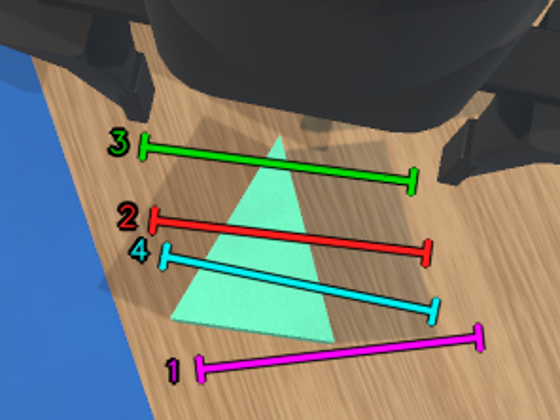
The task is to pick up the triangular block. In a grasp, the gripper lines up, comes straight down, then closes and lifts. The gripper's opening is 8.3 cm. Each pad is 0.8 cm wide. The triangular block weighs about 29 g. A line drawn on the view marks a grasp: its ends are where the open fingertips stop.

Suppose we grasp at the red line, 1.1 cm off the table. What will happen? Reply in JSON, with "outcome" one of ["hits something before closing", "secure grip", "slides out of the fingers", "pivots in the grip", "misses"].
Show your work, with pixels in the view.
Open fingertips: (153, 220) and (426, 253)
Way in: clear.
The fingers overlap it by 1.2 cm from their tips.
Width at the pads: 2.5 cm
Once gripped, the pads press on it about 20° from head-on.
Weight: about 29 g
Center of mass: (260, 267), 1.0 cm horizontally from the middle of where it's gripped
The pads can hold that.
Answer: {"outcome": "secure grip"}
